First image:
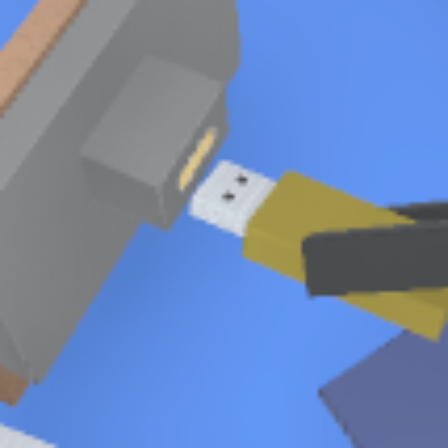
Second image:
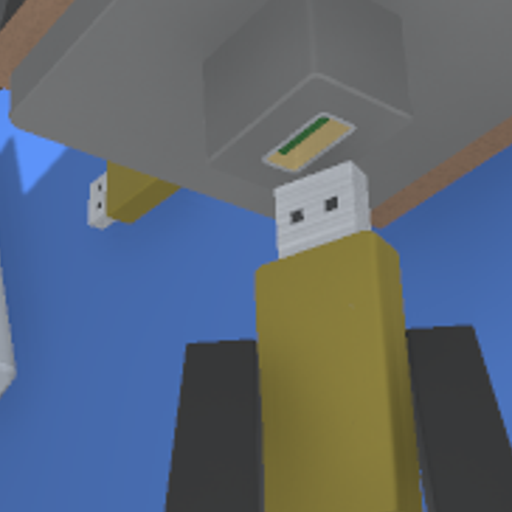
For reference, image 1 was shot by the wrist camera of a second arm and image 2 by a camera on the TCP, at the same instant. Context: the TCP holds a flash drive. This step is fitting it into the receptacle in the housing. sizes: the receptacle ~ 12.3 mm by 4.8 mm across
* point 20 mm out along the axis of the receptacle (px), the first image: (295, 200)
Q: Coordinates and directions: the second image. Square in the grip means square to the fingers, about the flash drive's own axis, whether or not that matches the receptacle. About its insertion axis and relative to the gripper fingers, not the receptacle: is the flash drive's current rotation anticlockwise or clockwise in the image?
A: anticlockwise
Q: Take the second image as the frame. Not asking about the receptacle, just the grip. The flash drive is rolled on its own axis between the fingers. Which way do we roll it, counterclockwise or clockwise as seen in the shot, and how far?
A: Clockwise, 30°
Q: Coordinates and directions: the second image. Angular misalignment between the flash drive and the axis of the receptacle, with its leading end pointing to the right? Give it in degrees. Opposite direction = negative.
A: 0
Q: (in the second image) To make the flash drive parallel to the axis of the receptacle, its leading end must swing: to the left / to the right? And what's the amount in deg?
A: 0°
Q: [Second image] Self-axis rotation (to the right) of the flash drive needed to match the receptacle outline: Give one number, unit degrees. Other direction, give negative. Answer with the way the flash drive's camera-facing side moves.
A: -20
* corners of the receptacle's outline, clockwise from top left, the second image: (265, 159), (322, 114), (351, 127), (294, 171)
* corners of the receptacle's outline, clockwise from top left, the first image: (212, 125), (213, 139), (181, 191), (179, 178)
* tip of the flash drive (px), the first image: (206, 186)
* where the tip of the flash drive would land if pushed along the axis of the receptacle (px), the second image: (318, 162)
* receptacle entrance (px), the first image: (196, 158)
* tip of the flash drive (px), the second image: (320, 181)
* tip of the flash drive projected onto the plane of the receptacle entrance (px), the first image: (191, 180)
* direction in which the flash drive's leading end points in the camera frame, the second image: [-0.09, -0.93, 0.35]
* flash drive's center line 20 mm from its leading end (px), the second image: (329, 314)
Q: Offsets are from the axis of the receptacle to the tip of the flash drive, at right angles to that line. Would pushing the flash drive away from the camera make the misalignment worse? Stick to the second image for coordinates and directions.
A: Yes
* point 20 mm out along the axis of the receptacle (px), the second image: (318, 279)
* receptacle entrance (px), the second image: (308, 144)
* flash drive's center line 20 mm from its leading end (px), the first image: (304, 228)
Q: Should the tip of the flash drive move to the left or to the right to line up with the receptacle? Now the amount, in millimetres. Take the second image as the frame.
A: 1.2 mm left
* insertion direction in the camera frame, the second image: [-0.10, -0.93, 0.35]
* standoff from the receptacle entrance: 3.0 mm
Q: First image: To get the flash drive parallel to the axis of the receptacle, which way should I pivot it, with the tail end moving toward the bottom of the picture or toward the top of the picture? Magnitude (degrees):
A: 0°
